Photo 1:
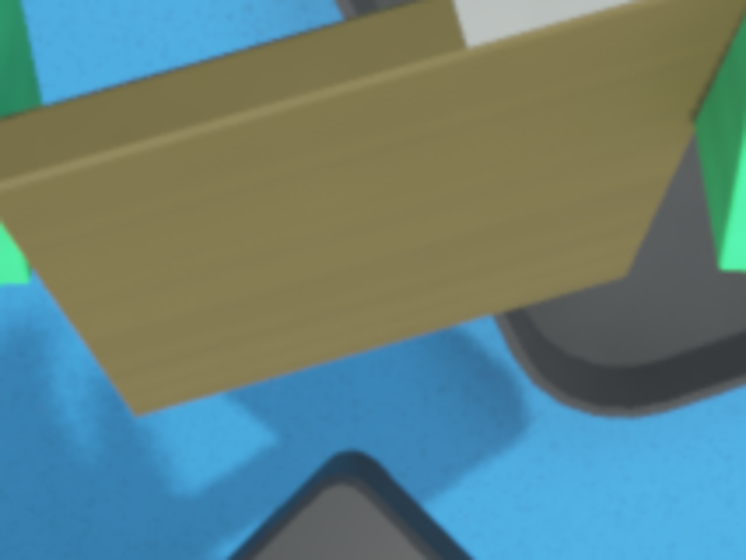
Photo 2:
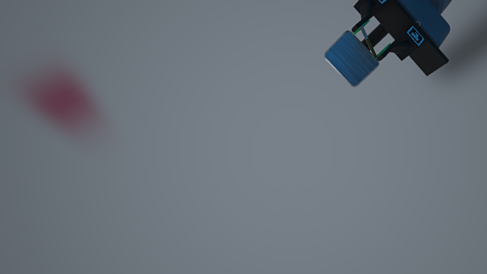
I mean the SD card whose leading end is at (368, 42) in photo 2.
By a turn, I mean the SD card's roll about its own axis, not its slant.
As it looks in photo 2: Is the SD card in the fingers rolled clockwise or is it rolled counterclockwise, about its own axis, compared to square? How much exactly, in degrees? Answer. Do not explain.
clockwise, 15 degrees
